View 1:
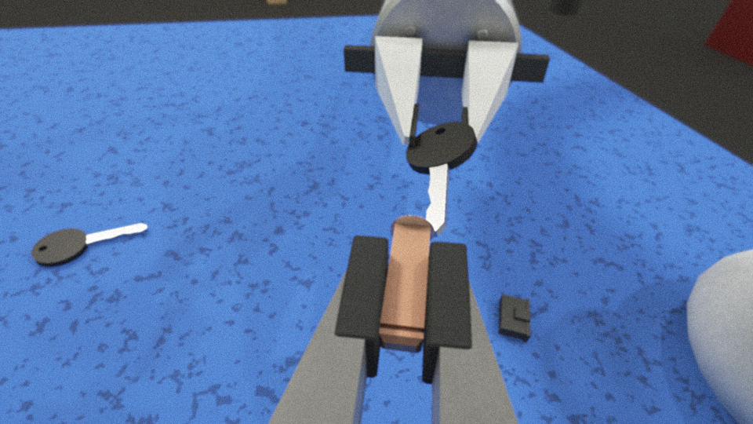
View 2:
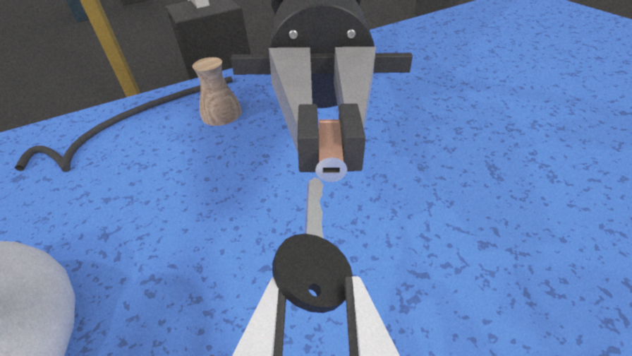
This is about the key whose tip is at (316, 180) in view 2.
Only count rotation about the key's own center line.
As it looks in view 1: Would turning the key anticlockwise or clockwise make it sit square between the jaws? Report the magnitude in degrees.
Clockwise, 23 deg
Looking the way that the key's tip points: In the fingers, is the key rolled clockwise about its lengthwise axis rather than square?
Yes
